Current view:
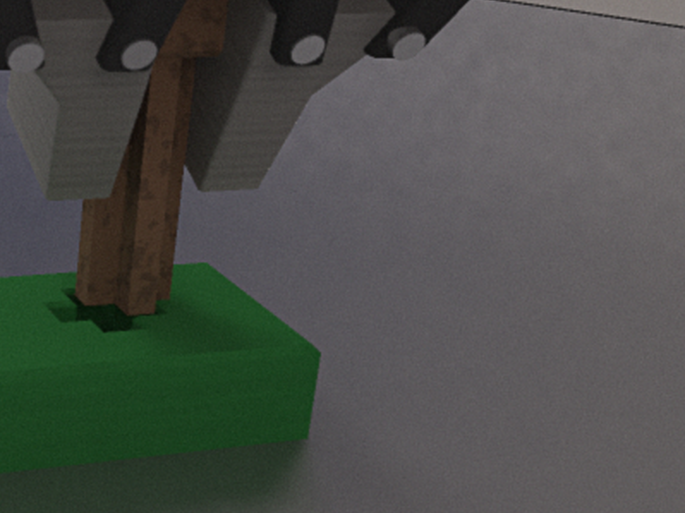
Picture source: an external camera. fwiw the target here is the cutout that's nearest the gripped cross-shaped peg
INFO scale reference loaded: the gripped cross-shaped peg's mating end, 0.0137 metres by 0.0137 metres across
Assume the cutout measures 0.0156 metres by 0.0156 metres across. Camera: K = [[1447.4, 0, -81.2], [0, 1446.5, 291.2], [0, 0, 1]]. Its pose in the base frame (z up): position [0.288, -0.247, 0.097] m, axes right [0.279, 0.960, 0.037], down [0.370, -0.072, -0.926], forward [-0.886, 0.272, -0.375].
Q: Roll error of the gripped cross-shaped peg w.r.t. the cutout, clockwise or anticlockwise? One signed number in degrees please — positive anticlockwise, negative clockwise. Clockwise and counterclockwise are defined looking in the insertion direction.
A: 0
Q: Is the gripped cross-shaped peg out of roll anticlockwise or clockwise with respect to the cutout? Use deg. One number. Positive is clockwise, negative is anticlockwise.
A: 0
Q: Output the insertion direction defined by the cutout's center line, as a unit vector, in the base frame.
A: [0.00, 0.00, -1.00]
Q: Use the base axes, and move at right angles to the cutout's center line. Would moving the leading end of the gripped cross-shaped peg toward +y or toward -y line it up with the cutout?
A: -y
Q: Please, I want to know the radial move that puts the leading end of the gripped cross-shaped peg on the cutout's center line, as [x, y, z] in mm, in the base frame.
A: [3.3, -4.3, 0.0]
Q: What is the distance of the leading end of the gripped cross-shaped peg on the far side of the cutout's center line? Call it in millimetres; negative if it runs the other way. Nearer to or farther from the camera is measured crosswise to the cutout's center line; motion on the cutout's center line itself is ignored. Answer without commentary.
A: 4.8
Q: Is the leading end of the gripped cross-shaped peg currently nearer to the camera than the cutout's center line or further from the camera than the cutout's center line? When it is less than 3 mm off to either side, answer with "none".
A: further
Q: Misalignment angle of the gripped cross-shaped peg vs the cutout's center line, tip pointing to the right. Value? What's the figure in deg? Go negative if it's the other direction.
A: 0
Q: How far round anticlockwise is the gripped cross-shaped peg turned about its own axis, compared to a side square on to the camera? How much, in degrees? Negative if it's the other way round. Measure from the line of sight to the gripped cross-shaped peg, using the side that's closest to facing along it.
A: 26
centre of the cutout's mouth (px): (104, 308)
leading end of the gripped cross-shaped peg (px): (122, 296)
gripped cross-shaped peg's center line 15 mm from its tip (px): (131, 203)
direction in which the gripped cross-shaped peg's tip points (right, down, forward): [-0.04, 0.93, 0.37]
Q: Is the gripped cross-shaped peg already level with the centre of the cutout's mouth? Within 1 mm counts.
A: yes
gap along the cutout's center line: 0.2 mm
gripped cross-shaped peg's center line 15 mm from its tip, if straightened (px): (131, 203)
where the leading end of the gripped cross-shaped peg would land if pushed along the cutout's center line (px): (122, 297)
